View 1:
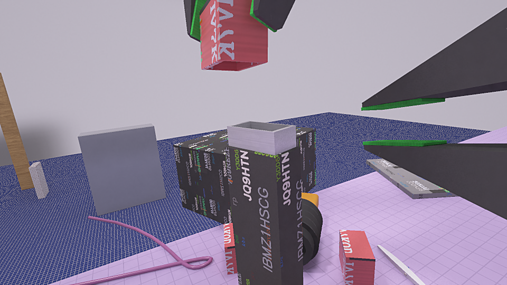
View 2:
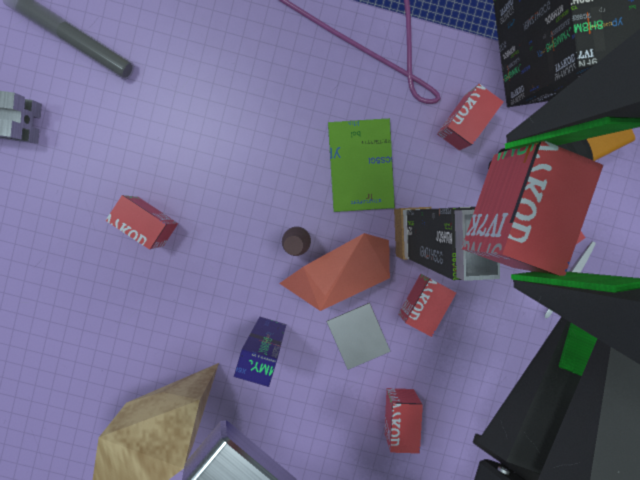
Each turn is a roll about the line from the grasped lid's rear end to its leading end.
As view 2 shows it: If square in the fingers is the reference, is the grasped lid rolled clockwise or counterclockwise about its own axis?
clockwise
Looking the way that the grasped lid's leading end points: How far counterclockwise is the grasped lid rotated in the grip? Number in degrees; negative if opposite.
-23
